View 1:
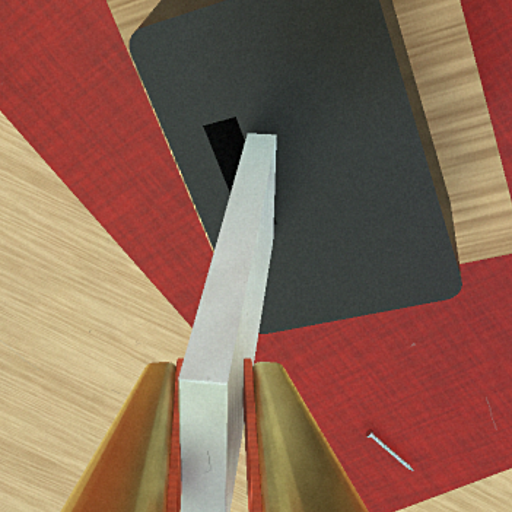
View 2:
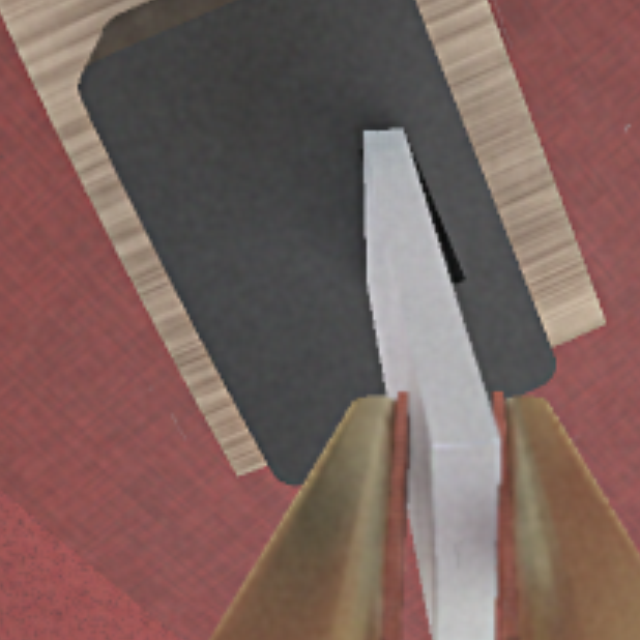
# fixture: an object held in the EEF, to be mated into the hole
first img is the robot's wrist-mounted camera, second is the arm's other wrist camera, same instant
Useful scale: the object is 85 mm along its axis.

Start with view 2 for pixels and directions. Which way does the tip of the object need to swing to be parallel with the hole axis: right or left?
Left

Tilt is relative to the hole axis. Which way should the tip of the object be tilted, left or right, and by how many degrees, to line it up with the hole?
Left, 2.9 degrees

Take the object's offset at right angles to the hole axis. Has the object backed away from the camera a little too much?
No

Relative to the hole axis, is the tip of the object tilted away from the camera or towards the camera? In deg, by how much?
2.3° towards

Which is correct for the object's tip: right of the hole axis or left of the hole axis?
Left

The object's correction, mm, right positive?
3.7 mm

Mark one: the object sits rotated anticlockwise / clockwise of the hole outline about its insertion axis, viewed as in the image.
clockwise

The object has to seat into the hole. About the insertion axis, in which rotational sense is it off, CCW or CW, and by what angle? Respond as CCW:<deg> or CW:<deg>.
CW:20.3
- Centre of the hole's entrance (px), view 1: [240, 175]
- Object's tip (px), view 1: [260, 188]
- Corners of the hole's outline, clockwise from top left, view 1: [202, 125], [235, 116], [277, 223], [245, 231]
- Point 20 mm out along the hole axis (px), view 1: [226, 220]
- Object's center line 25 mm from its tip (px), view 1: [249, 242]
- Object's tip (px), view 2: [384, 207]
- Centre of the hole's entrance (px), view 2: [413, 217]
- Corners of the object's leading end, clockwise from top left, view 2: [362, 130], [403, 128], [405, 280], [367, 283]
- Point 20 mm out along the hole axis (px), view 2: [433, 265]
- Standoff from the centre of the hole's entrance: 1.0 mm
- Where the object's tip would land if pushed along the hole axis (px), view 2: [383, 205]
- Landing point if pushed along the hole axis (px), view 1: [261, 186]
